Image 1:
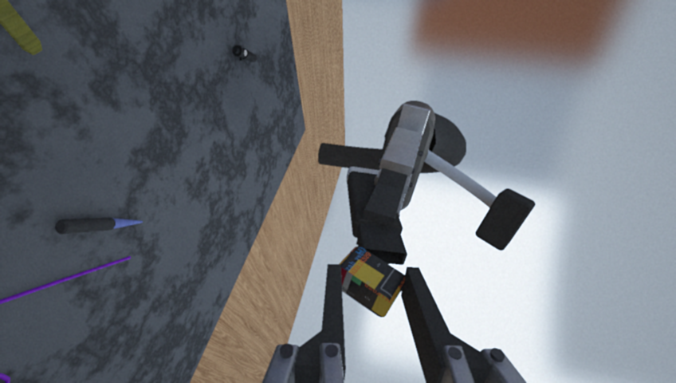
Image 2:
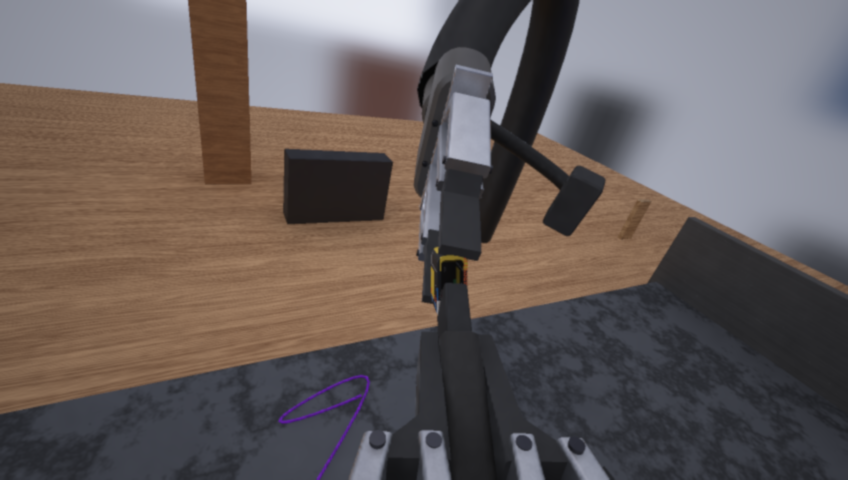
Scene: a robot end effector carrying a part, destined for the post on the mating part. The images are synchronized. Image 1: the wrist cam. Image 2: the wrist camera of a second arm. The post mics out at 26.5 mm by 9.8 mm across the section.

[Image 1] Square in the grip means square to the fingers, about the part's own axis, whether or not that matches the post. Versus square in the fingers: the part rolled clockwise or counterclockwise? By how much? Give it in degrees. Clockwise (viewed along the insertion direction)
clockwise, 10°
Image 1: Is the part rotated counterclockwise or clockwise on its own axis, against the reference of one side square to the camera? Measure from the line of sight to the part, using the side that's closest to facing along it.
counterclockwise
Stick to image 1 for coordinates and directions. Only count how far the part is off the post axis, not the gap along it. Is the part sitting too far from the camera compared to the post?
No
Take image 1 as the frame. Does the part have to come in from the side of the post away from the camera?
No
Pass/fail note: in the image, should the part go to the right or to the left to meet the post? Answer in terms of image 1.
To the right
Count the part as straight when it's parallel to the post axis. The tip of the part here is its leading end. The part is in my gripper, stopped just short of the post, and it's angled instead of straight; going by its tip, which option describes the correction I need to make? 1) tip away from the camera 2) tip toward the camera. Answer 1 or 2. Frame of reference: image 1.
2
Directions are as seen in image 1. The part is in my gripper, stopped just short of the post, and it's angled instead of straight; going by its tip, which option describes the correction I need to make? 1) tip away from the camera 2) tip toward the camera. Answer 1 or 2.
2
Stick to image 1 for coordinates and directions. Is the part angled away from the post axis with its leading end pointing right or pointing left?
right
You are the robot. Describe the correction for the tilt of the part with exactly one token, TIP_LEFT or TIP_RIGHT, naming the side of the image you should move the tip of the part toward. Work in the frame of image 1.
TIP_LEFT
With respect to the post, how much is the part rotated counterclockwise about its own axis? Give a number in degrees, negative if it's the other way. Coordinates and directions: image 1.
-4
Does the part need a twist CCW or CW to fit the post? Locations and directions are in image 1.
It needs a 4° twist CCW.
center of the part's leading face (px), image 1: [377, 268]
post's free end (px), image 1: [383, 256]
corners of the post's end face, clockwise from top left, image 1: [362, 247], [408, 252], [403, 265], [359, 260]
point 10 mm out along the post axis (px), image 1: [386, 269]
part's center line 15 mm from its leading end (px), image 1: [363, 286]
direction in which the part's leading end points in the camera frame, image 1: [0.54, -0.38, 0.75]
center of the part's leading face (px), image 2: [452, 288]
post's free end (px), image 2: [451, 302]
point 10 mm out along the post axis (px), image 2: [450, 284]
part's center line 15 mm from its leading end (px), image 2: [446, 278]
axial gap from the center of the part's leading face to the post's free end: 13 mm
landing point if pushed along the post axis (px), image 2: [453, 310]
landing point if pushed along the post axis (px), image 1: [374, 252]
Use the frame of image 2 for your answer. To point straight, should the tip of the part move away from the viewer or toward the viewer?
away
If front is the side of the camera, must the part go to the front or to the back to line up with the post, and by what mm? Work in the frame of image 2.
To the front, 6 mm.
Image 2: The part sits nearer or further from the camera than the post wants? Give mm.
Further, 6 mm.
